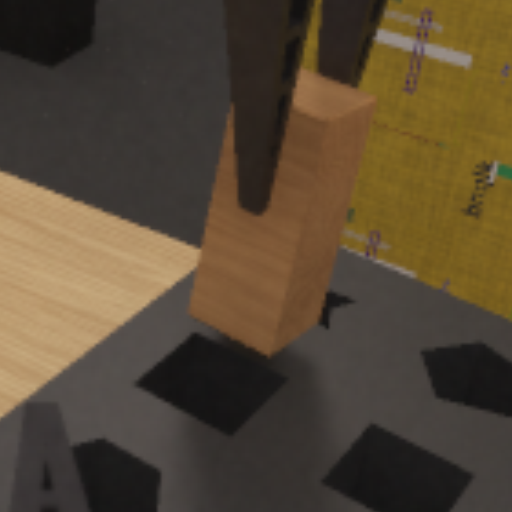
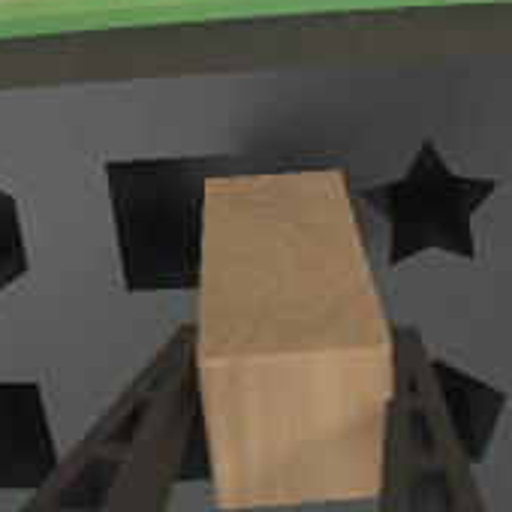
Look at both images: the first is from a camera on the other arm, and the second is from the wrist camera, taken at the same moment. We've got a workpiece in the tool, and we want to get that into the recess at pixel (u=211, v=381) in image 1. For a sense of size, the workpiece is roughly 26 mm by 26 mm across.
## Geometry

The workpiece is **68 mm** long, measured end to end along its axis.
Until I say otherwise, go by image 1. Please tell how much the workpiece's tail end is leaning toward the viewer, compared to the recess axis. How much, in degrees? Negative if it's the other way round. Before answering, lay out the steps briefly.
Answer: Tip at (253, 320)
50 mm back along its center line: (292, 153)
If it were straight, that would be at (282, 159)
The difference has a component of 8.3 px away from the viewer
At about 1.87 px/mm, that's 8.3 / 1.87 = 4.4 mm
Its tail end leans asin(4.4 / 50) = 5° that way, so its tip points toward the viewer
Answer: -5
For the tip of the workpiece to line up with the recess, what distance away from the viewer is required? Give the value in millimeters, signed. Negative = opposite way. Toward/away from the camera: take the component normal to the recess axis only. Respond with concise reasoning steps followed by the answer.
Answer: Image 1: tip at (253, 320), recess at (211, 381)
Image 2: tip at (276, 234), recess at (184, 224)
Let g be the gap along the axis, d the offset away from image 1's camera, and s the offset to the right in image 1
s ≈ 7.9 mm
In image 1 it looks 18.1 mm out along the axis: 0.78 g + 0.63 d - 0.01 s = 18.1
In image 2 it looks -4.1 mm out along the axis: 0.43 g - 0.69 d + 0.59 s = -4.1
Solving: g = 8.7 mm, d = 18.1 mm
Answer: -18.1
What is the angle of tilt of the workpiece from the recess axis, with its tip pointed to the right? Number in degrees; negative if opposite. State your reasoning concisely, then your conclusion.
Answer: Tip at (253, 320)
50 mm back along its center line: (292, 153)
If it were straight, that would be at (282, 159)
The difference has a component of 9.0 px to the right
At about 4.02 px/mm, that's 9.0 / 4.02 = 2.2 mm
Its tail end leans asin(2.2 / 50) = 3° that way, so its tip points to the left
Answer: -3
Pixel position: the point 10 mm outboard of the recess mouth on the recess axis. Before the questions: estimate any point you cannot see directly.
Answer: (217, 351)
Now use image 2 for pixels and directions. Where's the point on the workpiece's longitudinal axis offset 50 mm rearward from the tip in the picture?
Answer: (292, 368)
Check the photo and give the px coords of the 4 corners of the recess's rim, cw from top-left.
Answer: (104, 162), (247, 152), (262, 284), (126, 291)
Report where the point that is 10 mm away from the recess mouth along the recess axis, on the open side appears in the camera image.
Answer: (177, 245)
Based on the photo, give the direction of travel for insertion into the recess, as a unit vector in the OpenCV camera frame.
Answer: [-0.08, -0.34, 0.94]
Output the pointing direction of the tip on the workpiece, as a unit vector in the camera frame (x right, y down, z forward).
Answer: [-0.18, -0.34, 0.92]
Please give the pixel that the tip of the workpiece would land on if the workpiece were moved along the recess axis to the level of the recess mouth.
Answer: (278, 216)
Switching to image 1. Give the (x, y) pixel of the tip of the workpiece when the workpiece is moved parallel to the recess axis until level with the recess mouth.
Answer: (248, 345)
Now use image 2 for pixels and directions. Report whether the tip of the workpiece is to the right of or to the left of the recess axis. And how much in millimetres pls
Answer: Right, 18.6 mm
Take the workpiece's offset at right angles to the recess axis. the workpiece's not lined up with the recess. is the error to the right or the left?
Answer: to the right
